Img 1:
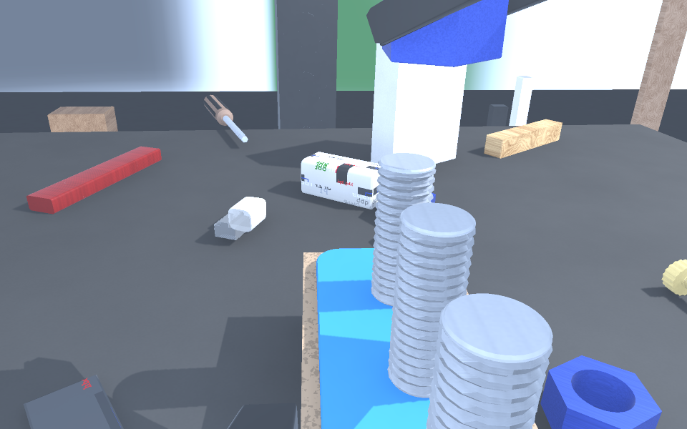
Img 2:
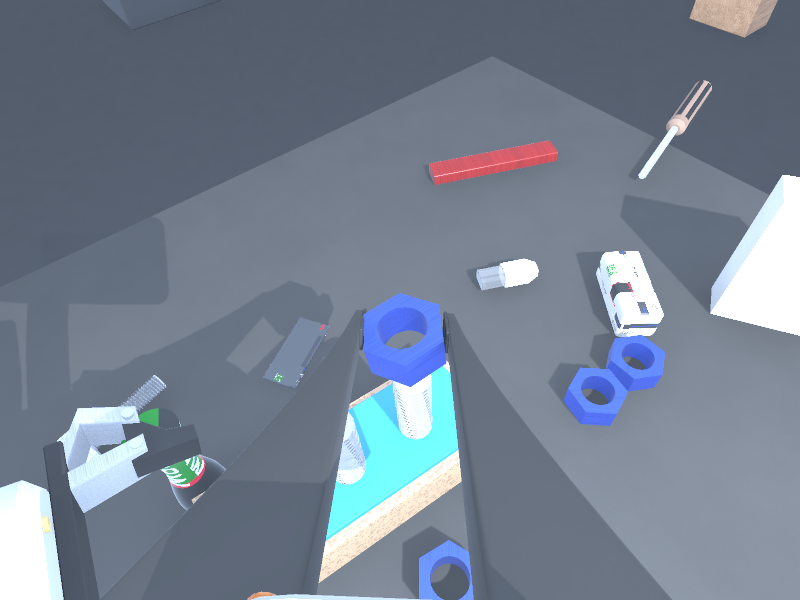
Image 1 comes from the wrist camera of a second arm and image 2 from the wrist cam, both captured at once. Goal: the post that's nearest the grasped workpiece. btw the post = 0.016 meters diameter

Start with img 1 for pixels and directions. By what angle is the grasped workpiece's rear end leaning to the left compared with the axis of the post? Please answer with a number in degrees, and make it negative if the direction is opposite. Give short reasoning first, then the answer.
Lower end at (438, 54)
10 mm back along its center line: (441, 9)
If it were straight, that would be at (443, 9)
The difference has a component of 1.4 px to the left
At about 4.36 px/mm, that's 1.4 / 4.36 = 0.3 mm
Its rear end leans asin(0.3 / 10) = 2° that way, so its lower end points to the right
So: 2
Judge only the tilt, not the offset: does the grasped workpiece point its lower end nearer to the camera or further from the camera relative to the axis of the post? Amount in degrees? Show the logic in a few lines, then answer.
If it were straight, the grasped workpiece would be seen about 83° from end-on
It's seen about 79° from end-on
Its rear end leans 83 - 79 = 4° nearer to the camera, so its lower end points further from the camera
So: Further, 4°
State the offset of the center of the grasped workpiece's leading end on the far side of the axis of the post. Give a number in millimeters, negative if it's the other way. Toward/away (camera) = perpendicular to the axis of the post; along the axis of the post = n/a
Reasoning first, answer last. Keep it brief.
Img 1: lower end at (438, 54), post at (407, 161)
Img 2: lower end at (407, 350), post at (411, 376)
Let g be the gap along the axis, d the offset away from img 1's camera, and s the offset to the right in img 1
s ≈ 5.6 mm
In img 1 it looks 26.2 mm out along the axis: 0.95 g + 0.31 d - 0.01 s = 26.2
In img 2 it looks -0.7 mm across the axis (right is positive): 0.95 d + 0.3 s = -0.7
Solving: g = 28.5 mm, d = -2.5 mm
So: -2.5
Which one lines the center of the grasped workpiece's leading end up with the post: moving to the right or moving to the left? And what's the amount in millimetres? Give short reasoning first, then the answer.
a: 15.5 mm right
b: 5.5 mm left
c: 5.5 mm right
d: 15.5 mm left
Lower end at (438, 54), post at (407, 161)
Gap along the axis ≈ 28.4 mm
Pushed straight on, it lands at (427, 165)
Its miss has a component of 20.9 px to the right
Scale that way ≈ 3.77 px/mm
Offset = 20.9 / 3.77 = 5.5 mm
So: b
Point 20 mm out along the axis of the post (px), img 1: (413, 86)
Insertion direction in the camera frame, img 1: [-0.02, 0.91, 0.41]
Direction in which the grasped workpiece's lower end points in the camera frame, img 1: [0.02, 0.88, 0.47]
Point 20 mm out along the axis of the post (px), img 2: (409, 349)
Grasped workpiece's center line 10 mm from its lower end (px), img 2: (403, 333)
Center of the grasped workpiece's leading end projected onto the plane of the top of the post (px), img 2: (411, 390)
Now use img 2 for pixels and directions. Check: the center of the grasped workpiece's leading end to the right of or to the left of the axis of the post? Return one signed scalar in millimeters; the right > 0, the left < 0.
-0.7
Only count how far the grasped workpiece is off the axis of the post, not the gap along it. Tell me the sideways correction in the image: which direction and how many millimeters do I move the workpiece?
Right, 0.7 mm
